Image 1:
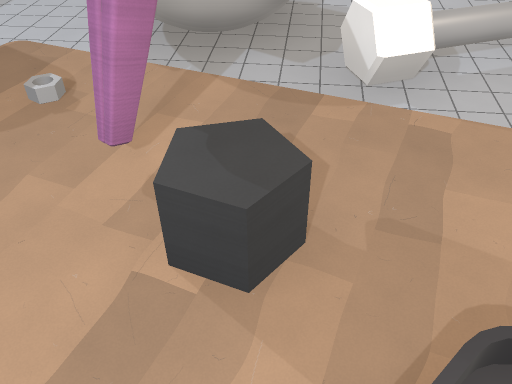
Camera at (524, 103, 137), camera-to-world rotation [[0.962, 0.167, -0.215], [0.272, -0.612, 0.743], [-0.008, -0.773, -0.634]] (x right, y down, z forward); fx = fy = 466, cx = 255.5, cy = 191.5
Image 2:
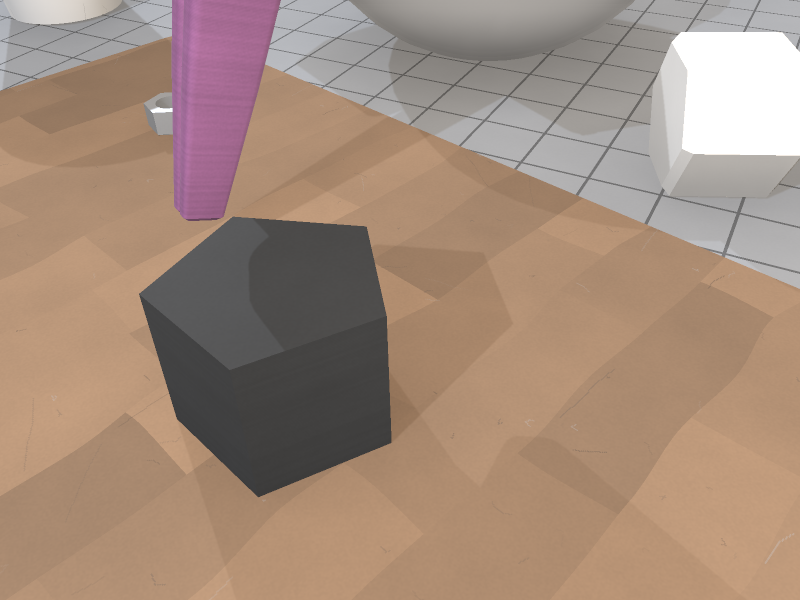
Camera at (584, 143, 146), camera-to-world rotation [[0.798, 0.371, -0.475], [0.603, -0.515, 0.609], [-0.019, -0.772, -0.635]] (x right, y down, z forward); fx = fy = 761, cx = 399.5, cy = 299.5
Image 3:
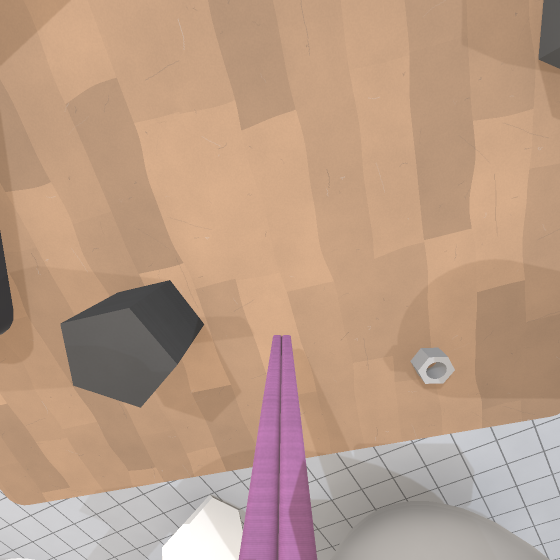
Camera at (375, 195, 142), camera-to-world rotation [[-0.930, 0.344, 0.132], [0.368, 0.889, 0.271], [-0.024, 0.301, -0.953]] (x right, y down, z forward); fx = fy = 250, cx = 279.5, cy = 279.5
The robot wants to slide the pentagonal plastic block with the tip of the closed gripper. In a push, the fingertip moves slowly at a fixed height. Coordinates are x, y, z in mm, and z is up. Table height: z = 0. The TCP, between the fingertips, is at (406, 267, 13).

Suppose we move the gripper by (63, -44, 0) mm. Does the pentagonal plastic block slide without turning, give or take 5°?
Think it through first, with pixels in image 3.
The push goes from (282, 341) to (150, 312).
In image 3, it goes mostly left.
The center of mass is at (140, 337). Projected to the push's height, it's at (147, 331).
The push's line passes above the center of mass.
Pushing left, above the center of mass, turns it counterclockwise.
Answer: No

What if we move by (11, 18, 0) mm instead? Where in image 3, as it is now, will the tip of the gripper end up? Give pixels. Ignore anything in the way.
(276, 370)

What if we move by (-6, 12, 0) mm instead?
(299, 354)

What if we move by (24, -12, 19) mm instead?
(228, 357)
